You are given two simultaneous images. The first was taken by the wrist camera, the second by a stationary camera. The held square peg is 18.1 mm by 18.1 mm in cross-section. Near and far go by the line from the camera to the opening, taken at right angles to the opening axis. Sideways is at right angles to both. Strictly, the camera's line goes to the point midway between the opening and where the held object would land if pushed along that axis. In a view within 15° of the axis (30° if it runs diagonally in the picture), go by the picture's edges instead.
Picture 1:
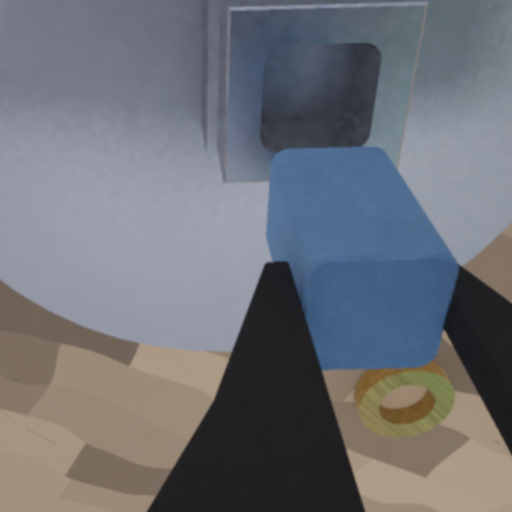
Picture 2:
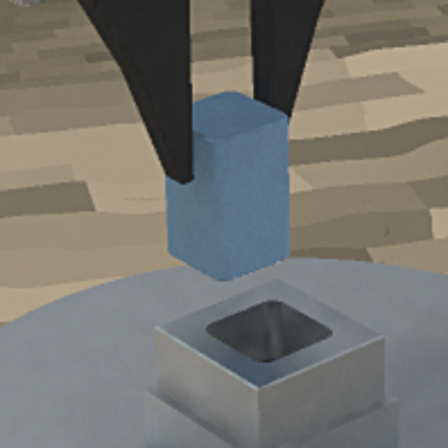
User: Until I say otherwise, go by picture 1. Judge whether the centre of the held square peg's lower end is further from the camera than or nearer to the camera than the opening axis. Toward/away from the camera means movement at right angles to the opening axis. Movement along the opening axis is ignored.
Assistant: Further

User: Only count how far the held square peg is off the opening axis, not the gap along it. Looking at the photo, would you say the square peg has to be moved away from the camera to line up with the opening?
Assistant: No

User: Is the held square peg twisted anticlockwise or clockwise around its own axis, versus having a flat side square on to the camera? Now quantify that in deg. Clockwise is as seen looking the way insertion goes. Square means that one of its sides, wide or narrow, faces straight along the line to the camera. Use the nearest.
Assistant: Clockwise, 25°

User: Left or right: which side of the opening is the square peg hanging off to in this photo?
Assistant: left
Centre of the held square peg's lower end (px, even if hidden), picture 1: (324, 197)
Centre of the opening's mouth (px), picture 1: (318, 99)
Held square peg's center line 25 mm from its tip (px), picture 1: (365, 294)
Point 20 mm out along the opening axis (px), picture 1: (348, 153)
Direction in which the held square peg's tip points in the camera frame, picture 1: [-0.01, -0.53, 0.85]
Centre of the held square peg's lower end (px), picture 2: (228, 254)
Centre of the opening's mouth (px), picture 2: (268, 330)
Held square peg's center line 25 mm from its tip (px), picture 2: (225, 136)
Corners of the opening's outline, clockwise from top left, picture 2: (198, 328), (274, 297), (339, 333), (262, 366)
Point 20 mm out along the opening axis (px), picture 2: (266, 238)
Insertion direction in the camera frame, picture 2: [0.08, 0.90, 0.42]
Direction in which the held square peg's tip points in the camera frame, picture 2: [0.08, 0.90, 0.42]
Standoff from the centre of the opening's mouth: 11.7 mm
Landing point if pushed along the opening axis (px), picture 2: (230, 307)
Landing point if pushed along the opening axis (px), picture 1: (310, 164)
